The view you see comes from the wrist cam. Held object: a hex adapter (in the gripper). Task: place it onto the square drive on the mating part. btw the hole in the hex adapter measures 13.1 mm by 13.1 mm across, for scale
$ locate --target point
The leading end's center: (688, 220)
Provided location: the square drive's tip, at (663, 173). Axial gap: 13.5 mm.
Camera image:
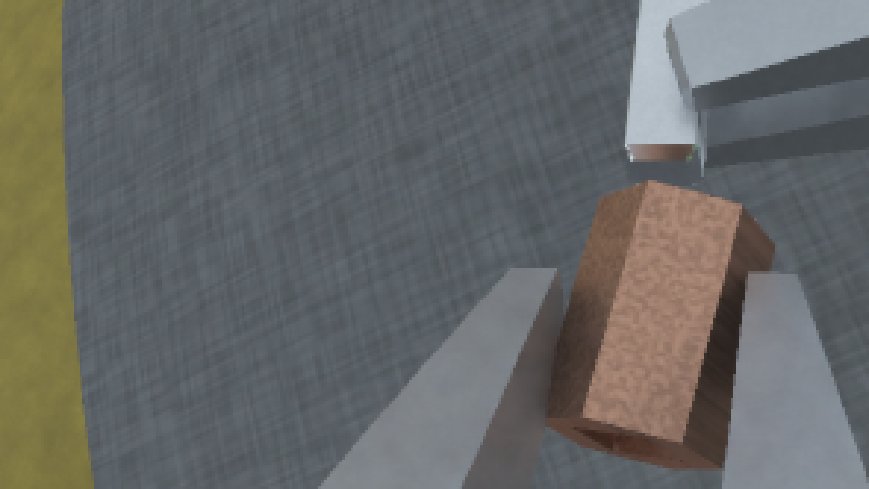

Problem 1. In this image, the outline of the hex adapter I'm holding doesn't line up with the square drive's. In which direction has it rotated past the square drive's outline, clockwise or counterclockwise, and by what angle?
Counterclockwise, 19°.
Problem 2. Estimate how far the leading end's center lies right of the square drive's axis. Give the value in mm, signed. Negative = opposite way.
4.7
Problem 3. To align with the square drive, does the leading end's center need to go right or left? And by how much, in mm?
4.7 mm left
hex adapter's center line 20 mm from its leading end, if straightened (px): (680, 339)
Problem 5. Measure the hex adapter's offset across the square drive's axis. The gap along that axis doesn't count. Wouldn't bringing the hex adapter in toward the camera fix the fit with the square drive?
No
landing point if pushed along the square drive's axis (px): (693, 145)
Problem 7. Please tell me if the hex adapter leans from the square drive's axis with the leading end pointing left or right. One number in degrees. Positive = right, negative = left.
11
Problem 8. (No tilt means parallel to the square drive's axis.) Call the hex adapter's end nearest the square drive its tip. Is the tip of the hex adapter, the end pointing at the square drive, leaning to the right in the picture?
Yes
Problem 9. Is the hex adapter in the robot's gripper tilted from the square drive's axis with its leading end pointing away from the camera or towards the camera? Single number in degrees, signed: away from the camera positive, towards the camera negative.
-4
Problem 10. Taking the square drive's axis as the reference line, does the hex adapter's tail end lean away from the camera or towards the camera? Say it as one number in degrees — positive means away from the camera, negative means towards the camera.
4
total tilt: 11 degrees
